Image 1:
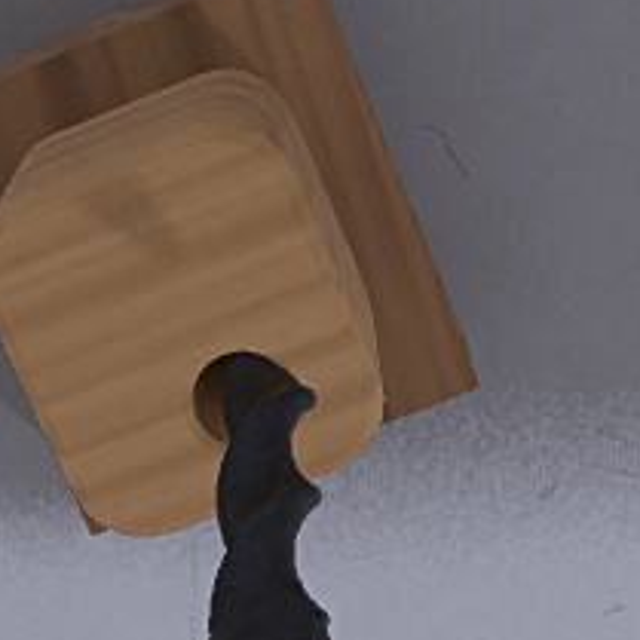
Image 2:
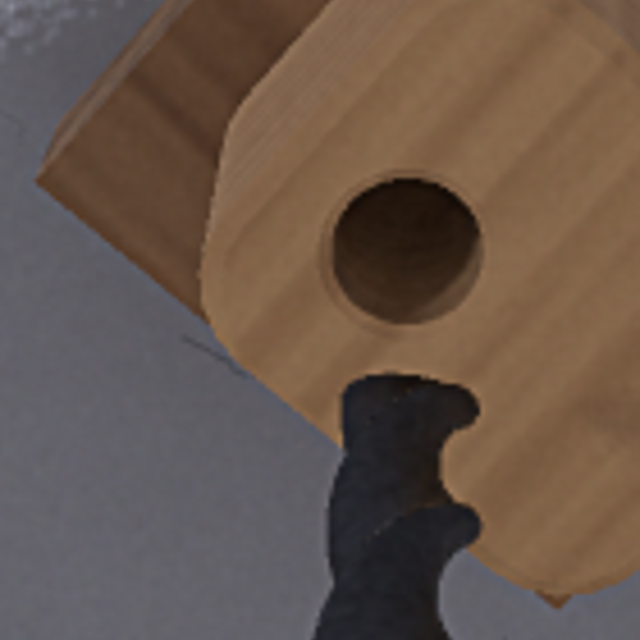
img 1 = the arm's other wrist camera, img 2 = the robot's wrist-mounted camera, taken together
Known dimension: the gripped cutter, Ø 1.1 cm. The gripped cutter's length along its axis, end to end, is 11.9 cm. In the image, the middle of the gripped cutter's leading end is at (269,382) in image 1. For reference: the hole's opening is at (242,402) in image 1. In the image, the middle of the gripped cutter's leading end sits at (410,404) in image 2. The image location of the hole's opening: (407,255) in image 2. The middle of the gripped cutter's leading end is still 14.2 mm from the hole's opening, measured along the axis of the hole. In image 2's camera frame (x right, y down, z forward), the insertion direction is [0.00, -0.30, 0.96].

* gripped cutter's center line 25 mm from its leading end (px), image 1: (269,466)
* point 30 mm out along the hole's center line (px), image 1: (237,489)
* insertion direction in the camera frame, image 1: [0.00, -0.30, 0.96]
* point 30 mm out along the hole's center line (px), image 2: (411,371)
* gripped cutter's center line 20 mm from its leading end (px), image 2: (406,485)
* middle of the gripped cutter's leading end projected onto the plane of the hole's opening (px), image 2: (408,347)
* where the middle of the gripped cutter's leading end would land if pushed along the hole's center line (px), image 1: (270,346)
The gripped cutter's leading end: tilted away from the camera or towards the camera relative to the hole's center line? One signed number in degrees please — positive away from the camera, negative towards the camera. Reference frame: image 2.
2
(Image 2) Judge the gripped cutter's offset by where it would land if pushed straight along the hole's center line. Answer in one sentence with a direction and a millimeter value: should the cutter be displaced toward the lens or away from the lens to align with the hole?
It should be displaced 8.0 mm toward the lens.
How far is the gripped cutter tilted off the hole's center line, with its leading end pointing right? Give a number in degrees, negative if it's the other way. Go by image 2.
1
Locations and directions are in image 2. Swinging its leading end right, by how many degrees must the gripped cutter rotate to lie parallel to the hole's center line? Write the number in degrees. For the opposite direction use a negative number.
-1
